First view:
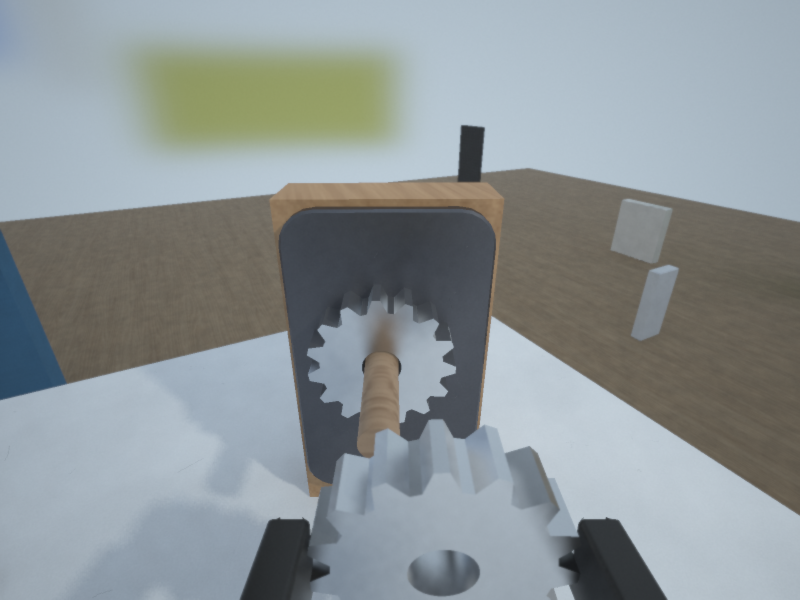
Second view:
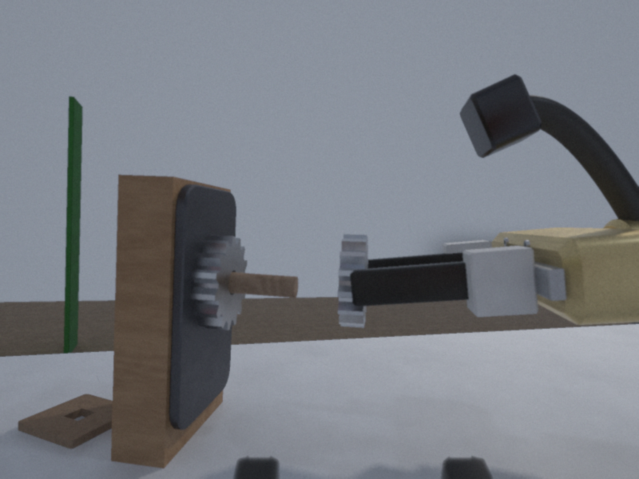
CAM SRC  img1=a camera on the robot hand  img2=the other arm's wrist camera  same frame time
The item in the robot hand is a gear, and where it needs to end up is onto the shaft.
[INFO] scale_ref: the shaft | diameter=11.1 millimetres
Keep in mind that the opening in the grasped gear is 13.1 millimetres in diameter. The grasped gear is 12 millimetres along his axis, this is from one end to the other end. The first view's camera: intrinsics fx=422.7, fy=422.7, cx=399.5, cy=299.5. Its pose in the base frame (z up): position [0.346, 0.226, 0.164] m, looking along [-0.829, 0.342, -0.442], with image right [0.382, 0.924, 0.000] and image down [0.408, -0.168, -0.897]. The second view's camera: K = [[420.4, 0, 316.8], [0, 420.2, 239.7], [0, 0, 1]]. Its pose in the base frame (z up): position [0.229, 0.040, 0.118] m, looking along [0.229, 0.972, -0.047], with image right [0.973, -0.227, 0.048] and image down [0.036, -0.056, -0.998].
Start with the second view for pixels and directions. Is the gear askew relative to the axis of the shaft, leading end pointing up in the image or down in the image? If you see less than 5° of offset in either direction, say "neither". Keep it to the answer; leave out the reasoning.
neither

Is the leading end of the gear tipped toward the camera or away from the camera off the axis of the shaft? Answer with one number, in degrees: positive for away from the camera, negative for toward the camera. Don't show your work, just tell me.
1

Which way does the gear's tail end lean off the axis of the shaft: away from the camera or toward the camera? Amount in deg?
Toward, 1°

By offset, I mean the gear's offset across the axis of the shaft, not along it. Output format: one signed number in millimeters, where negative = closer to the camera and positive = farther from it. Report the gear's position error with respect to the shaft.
12
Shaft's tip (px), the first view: [378, 445]
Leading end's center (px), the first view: [437, 513]
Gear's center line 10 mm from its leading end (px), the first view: [442, 561]
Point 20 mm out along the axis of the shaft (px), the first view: [375, 514]
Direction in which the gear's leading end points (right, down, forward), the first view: [0.00, -0.42, 0.91]
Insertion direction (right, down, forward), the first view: [-0.02, -0.44, 0.90]
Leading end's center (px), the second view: [342, 279]
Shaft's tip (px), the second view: [296, 287]
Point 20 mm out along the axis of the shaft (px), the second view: [334, 290]
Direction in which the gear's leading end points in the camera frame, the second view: [-0.99, -0.03, 0.16]
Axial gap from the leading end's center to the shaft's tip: 23 mm
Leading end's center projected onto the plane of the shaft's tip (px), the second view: [301, 276]
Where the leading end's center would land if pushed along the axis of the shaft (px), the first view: [429, 433]
